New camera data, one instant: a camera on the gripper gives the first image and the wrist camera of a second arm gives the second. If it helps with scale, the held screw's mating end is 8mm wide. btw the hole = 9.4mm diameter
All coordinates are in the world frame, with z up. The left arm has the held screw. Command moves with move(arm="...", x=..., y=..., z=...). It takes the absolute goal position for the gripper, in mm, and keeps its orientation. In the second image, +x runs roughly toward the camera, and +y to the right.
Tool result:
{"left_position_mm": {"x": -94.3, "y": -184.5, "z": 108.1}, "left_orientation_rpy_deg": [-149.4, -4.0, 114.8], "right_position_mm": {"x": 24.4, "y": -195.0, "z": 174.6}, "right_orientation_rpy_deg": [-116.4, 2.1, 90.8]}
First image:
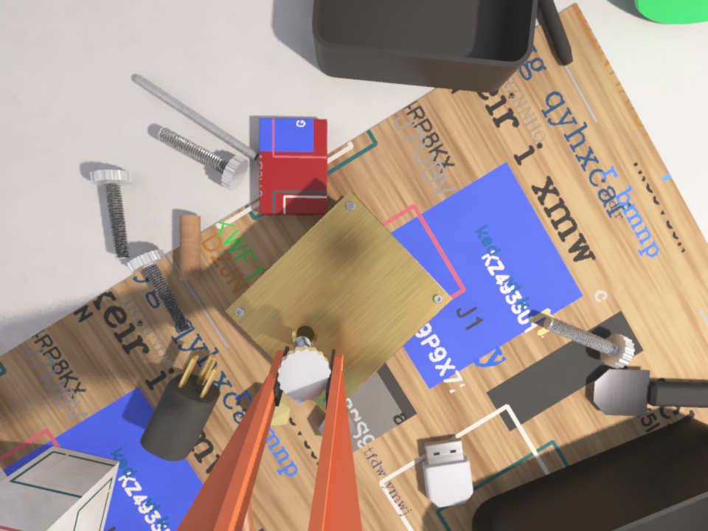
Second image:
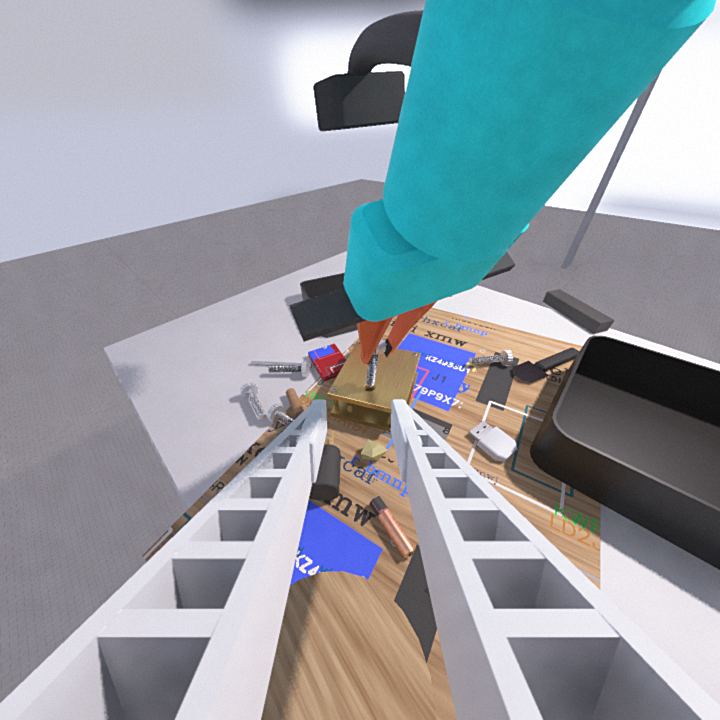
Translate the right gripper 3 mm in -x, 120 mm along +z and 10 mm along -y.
move(arm="right", x=21.4, y=-205.0, z=294.6)
